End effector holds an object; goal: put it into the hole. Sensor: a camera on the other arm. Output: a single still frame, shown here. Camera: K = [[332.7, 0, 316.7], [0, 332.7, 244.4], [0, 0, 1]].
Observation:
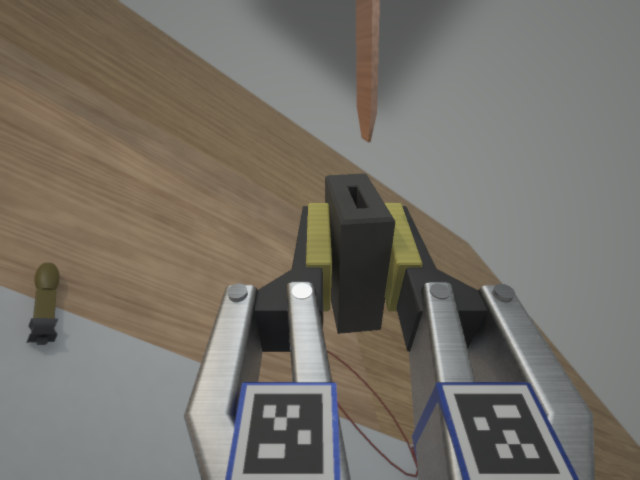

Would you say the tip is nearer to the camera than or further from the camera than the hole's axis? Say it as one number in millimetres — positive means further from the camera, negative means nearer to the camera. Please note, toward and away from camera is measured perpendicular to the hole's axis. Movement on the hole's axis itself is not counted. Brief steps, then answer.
Tip at (366, 140), hole at (357, 196)
Gap along the axis ≈ 15.8 mm
Pushed straight in, it lands at (362, 191)
Its miss has a component of 4.7 px further from the camera
Scale that way ≈ 1.39 px/mm
Offset = 4.7 / 1.39 = 3.4 mm
=> 3.4

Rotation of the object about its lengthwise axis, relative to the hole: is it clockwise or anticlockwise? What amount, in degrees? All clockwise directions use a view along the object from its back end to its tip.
Anticlockwise, 3°

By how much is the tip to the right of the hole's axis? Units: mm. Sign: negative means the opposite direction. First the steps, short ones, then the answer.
Tip at (366, 140), hole at (357, 196)
Gap along the axis ≈ 15.8 mm
Pushed straight in, it lands at (362, 191)
Its miss has a component of 4.8 px to the right
Scale that way ≈ 3.31 px/mm
Offset = 4.8 / 3.31 = 1.5 mm
=> 1.5

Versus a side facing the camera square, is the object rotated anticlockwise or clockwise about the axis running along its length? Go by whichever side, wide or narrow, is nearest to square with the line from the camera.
Anticlockwise
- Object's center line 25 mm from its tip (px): (366, 35)
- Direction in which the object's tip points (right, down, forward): [0.06, 0.87, 0.48]
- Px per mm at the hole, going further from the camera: 1.4
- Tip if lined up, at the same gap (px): (360, 143)
